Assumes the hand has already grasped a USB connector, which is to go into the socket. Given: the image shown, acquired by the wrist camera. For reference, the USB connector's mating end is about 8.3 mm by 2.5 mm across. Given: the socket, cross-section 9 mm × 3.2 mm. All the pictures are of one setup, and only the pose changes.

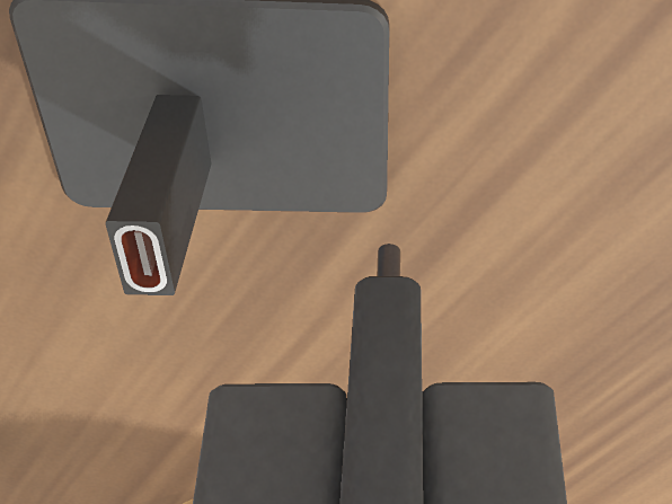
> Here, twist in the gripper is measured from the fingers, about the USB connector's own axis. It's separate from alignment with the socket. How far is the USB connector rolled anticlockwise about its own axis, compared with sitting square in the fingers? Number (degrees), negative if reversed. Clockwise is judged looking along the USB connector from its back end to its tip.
-0.1
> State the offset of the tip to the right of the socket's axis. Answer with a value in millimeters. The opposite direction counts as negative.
+26.5
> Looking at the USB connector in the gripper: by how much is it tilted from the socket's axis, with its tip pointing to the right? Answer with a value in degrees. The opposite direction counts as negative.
0.0
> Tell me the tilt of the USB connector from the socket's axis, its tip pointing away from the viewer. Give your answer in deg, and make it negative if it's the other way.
0.0
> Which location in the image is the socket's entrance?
[141, 259]
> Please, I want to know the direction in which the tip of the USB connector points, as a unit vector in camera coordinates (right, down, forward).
[-0.04, -0.64, 0.77]

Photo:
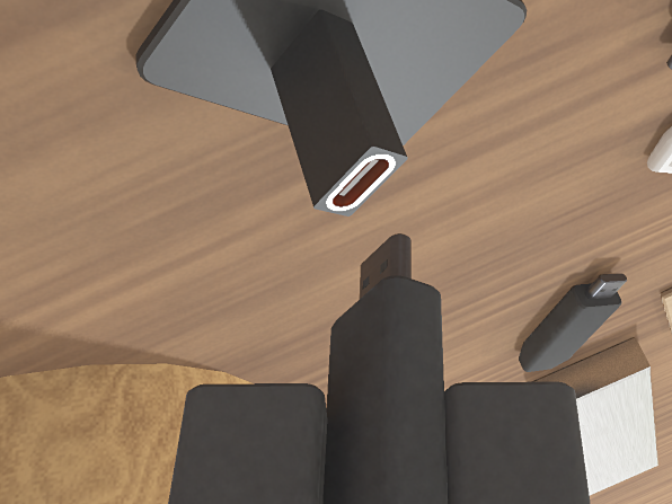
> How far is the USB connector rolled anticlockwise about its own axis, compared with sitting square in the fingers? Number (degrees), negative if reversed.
-30.7
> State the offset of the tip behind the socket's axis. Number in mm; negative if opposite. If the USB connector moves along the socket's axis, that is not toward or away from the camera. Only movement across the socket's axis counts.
+0.1
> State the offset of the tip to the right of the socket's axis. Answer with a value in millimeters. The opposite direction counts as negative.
0.0
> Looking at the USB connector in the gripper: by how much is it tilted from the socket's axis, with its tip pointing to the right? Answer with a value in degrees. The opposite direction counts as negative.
+16.9
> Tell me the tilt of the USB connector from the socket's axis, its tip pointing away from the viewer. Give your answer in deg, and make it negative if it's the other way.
+4.9
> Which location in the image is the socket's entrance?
[360, 183]
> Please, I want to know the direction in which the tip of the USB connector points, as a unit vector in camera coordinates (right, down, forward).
[-0.04, -0.77, 0.63]

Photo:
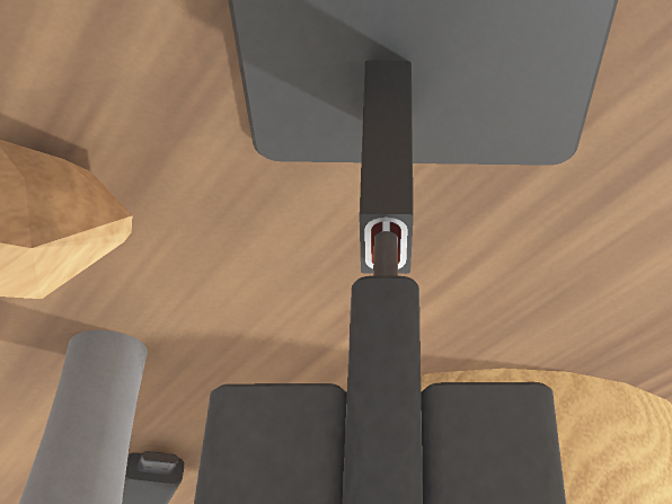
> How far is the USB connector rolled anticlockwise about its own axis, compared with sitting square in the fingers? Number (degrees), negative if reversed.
0.0
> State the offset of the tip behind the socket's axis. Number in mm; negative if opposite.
0.0
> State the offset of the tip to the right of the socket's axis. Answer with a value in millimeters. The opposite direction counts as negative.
0.0
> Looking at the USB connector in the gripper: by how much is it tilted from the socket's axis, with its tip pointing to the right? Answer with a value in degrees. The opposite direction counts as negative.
0.0
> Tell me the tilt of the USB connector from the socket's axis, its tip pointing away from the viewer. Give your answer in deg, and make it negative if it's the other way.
0.0
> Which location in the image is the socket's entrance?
[386, 245]
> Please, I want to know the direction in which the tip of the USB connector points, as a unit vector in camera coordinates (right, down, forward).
[-0.04, -0.77, 0.63]

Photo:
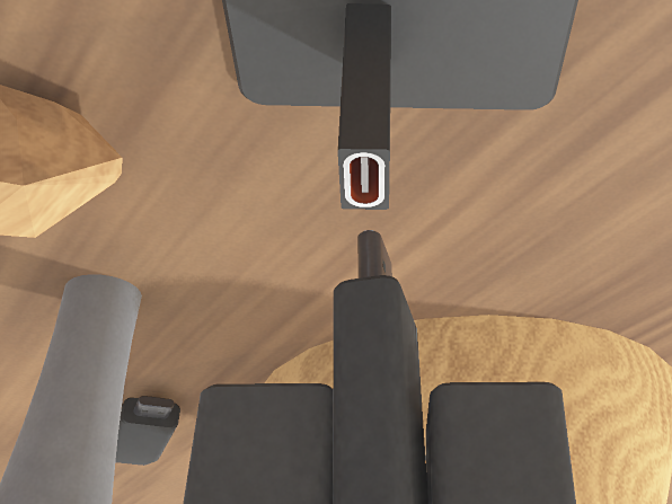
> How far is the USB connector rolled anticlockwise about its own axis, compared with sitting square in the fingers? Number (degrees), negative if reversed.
+11.6
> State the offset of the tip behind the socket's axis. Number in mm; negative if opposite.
+0.6
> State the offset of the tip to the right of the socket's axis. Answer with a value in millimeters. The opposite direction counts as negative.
+1.4
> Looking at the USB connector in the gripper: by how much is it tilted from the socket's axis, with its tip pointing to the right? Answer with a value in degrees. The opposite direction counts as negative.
-2.7
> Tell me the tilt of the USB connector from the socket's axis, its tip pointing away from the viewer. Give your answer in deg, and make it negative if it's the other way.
+0.3
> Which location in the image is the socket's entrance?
[364, 180]
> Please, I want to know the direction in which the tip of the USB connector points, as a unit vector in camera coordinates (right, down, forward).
[-0.08, -0.79, 0.60]

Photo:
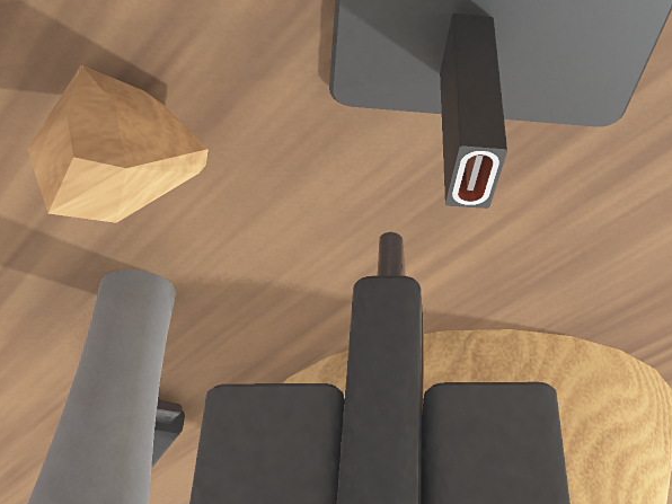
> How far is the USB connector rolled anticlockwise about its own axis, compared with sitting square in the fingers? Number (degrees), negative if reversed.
+4.3
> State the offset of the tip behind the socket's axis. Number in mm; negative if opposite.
-2.3
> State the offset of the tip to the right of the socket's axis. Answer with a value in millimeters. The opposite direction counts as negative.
-9.7
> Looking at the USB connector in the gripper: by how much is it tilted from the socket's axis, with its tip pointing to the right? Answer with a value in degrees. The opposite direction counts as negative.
+1.7
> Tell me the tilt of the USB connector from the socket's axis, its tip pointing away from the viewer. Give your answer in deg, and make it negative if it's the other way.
+0.7
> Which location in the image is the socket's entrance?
[475, 178]
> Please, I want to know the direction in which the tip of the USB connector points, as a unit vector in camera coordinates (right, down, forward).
[-0.01, -0.77, 0.64]

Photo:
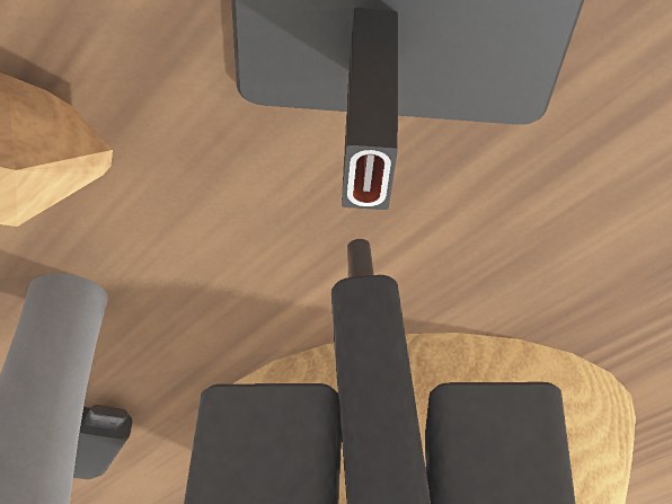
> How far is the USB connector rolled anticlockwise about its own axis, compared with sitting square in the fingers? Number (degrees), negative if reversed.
+0.1
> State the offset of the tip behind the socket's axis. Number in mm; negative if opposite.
+2.5
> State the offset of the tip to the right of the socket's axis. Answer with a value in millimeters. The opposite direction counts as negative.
-0.8
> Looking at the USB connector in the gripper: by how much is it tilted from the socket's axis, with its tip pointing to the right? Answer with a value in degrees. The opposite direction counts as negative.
-6.6
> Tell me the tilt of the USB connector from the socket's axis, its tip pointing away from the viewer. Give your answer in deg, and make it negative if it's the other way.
+6.5
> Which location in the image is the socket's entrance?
[368, 179]
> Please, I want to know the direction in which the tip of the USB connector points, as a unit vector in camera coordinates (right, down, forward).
[-0.16, -0.70, 0.70]

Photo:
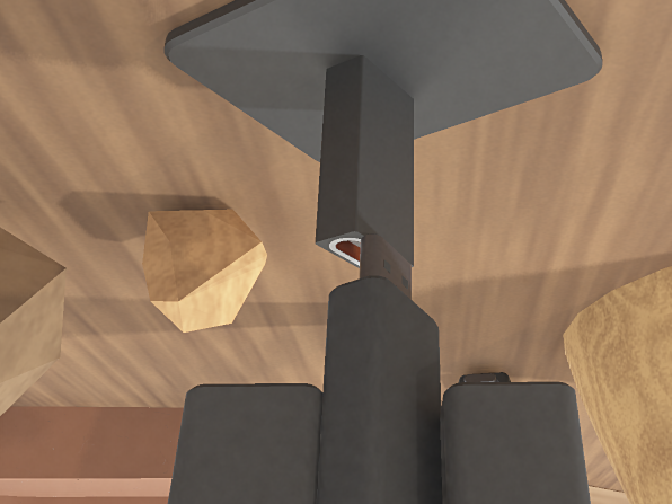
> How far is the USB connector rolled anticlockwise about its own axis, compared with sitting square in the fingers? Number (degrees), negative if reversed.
+31.5
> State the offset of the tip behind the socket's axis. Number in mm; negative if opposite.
-2.6
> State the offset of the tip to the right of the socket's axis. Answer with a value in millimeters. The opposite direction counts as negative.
+2.3
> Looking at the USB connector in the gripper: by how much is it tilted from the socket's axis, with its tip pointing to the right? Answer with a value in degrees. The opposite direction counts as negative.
-0.2
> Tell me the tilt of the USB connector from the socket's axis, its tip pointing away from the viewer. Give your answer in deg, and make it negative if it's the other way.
+9.8
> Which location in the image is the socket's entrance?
[365, 255]
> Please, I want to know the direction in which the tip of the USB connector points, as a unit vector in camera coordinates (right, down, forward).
[-0.04, -0.77, 0.63]
